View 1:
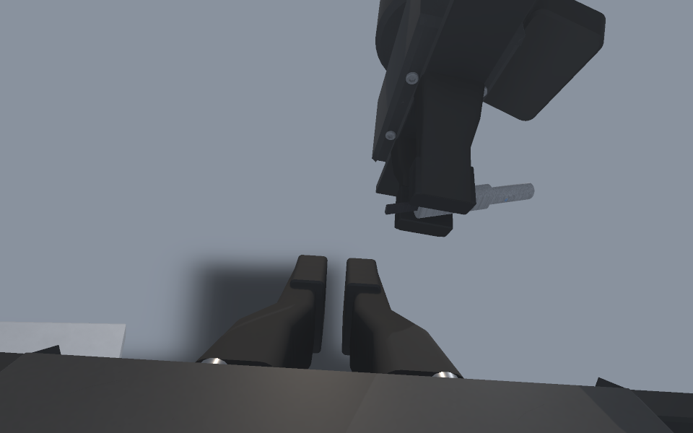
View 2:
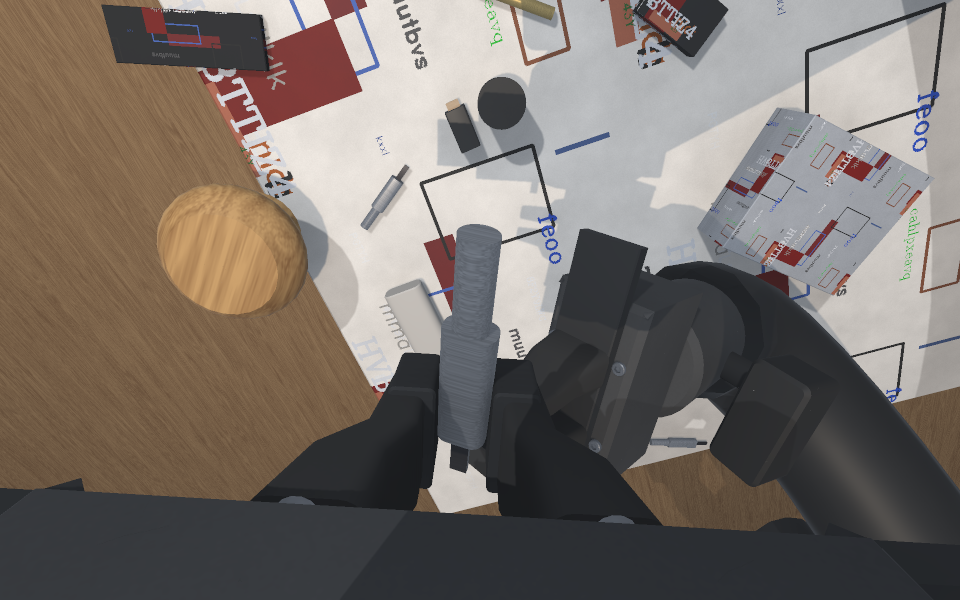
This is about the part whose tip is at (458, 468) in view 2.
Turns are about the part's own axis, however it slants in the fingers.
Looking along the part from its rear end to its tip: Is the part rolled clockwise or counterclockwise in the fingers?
Clockwise
